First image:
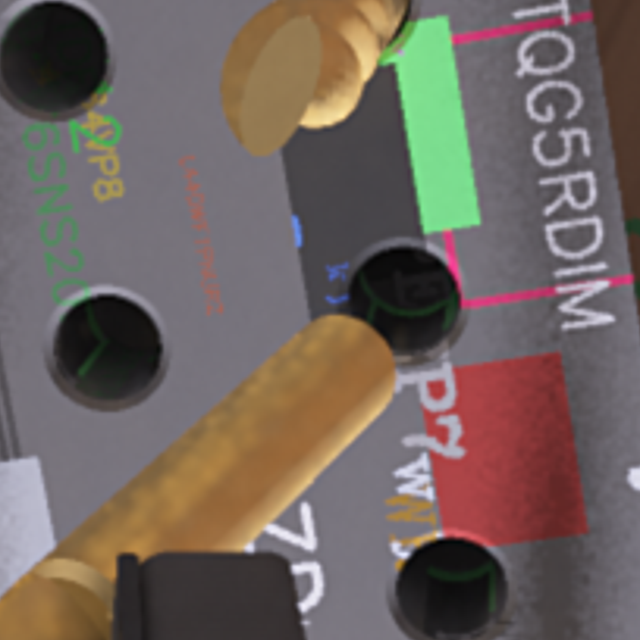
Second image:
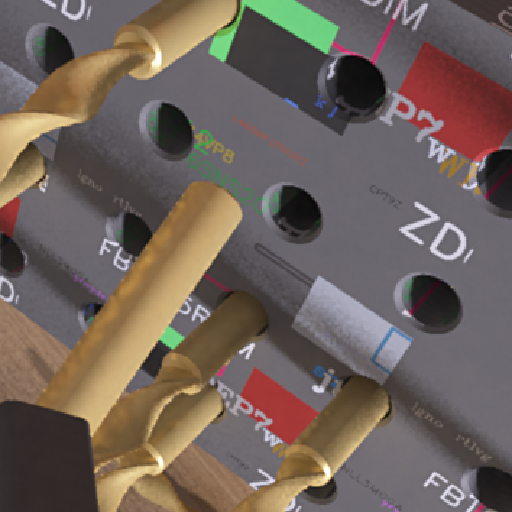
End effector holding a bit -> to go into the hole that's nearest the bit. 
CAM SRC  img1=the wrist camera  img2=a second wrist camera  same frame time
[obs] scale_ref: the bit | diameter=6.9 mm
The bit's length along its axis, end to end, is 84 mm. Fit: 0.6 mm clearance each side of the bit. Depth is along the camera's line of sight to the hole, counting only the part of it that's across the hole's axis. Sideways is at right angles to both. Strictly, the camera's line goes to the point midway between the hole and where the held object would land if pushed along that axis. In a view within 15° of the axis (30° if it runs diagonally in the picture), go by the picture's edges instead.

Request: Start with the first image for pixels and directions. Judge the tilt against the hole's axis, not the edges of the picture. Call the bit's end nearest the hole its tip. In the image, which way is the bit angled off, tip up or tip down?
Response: Tip up
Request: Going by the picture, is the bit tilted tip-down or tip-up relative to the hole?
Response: tip-up
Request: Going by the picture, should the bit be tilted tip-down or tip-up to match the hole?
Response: tip-down
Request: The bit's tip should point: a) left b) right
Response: a
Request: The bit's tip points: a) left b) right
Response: b
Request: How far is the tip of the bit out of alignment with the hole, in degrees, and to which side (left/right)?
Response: 17.9 degrees, right
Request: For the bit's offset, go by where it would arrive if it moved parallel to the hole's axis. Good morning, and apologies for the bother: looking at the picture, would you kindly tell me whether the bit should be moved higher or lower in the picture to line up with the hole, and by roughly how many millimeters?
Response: Lower, by 0.8 mm
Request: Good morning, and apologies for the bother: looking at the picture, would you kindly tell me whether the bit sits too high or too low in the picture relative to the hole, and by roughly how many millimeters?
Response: Too high, by 0.8 mm
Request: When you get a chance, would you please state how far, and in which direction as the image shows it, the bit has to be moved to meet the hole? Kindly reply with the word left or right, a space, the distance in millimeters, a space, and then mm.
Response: right 2.5 mm
